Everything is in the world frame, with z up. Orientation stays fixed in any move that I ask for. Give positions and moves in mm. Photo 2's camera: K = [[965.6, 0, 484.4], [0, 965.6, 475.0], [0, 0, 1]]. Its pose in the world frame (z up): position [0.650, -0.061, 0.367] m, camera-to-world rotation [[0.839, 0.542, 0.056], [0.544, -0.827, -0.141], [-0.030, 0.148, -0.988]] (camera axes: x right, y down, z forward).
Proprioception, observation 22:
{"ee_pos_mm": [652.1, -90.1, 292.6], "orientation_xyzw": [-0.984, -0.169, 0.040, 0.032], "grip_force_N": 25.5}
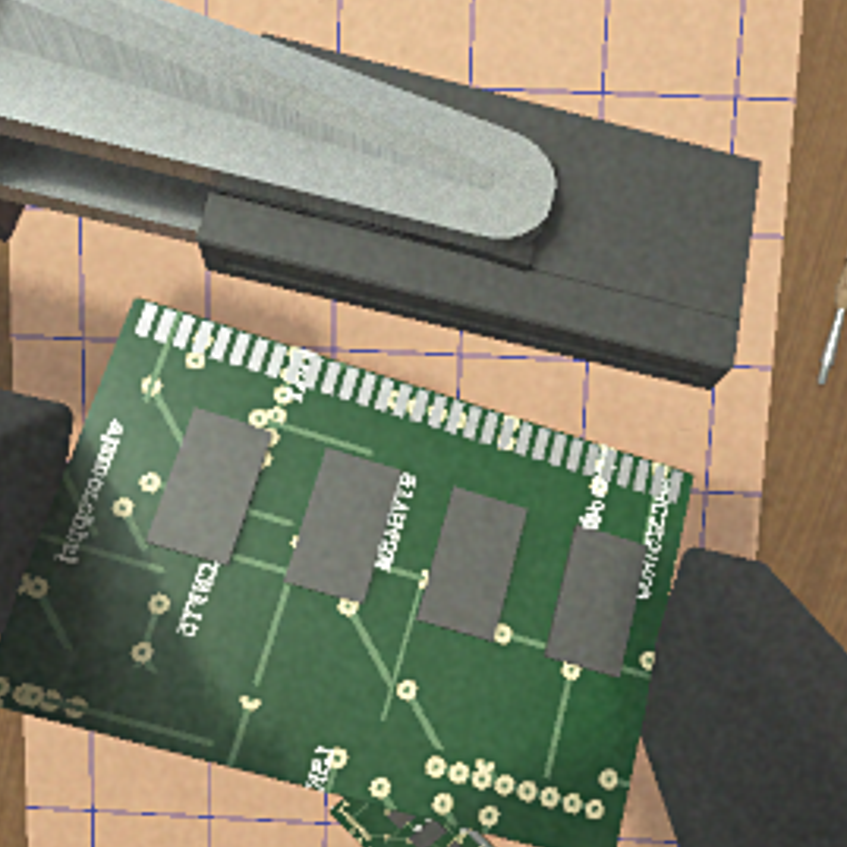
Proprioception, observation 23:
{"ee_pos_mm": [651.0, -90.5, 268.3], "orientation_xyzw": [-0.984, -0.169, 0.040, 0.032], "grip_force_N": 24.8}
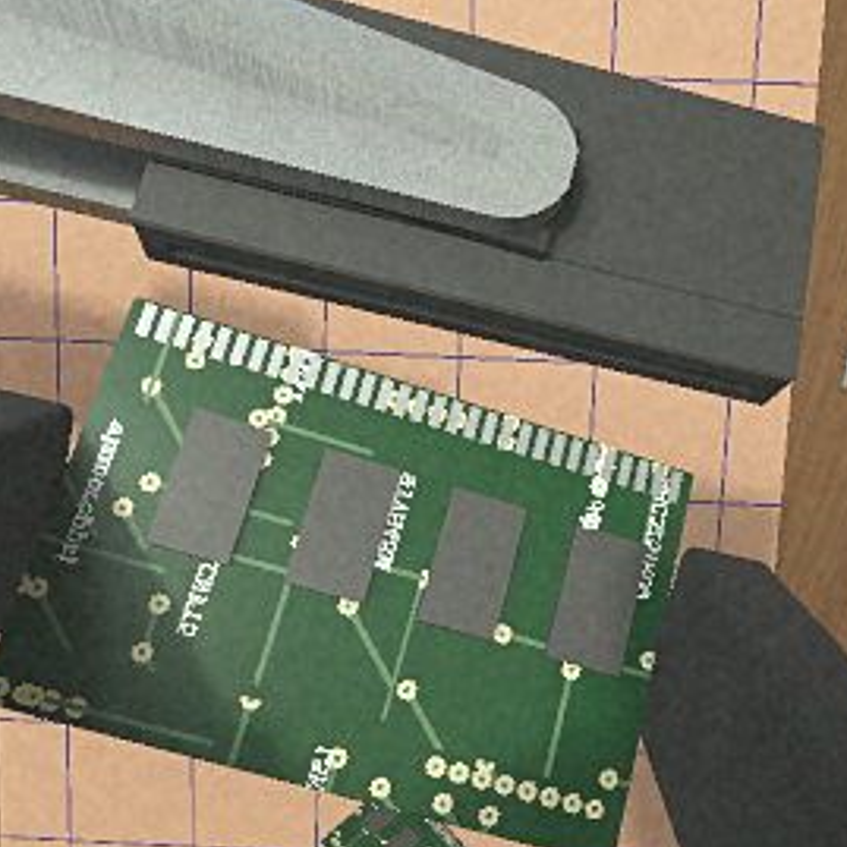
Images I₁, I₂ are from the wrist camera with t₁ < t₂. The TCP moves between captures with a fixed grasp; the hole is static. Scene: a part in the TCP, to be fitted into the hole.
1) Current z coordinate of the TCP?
268.3

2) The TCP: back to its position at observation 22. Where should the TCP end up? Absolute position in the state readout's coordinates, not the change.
[652.1, -90.1, 292.6]

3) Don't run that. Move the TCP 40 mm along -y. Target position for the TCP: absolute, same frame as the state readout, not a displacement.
[651.0, -130.5, 268.3]
